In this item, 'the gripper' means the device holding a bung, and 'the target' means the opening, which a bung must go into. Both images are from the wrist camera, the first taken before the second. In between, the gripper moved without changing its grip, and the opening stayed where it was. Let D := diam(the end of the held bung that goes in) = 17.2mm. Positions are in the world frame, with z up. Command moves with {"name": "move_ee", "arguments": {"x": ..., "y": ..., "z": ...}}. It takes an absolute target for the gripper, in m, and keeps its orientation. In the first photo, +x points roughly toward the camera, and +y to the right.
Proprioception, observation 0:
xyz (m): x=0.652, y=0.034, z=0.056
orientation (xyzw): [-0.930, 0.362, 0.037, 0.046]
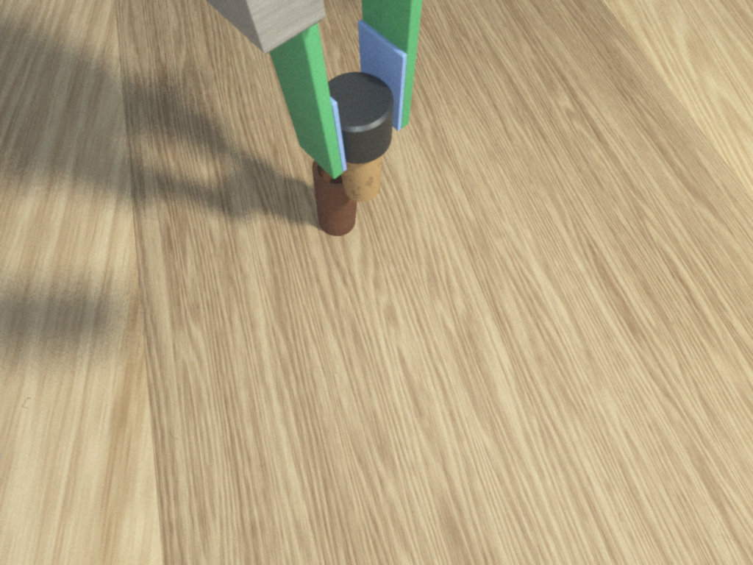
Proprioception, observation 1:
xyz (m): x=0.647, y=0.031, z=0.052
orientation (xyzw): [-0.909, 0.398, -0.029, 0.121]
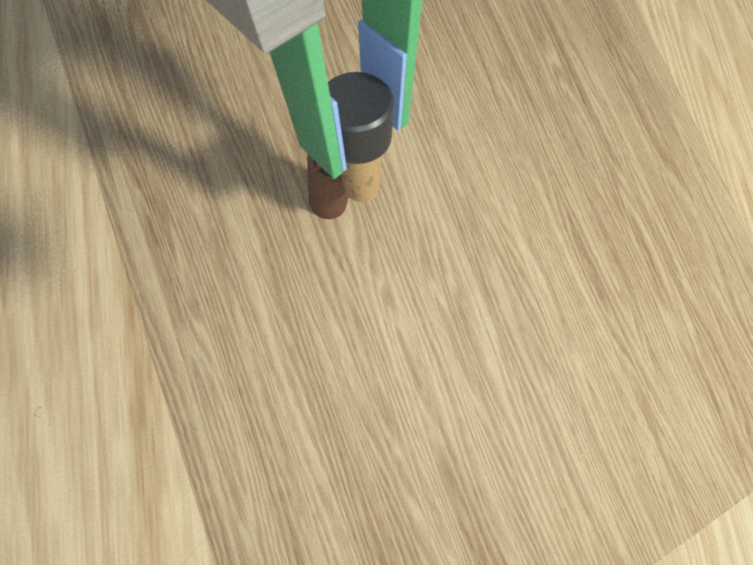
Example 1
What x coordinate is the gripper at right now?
0.647
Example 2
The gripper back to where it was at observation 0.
{"name": "move_ee", "arguments": {"x": 0.652, "y": 0.034, "z": 0.056}}
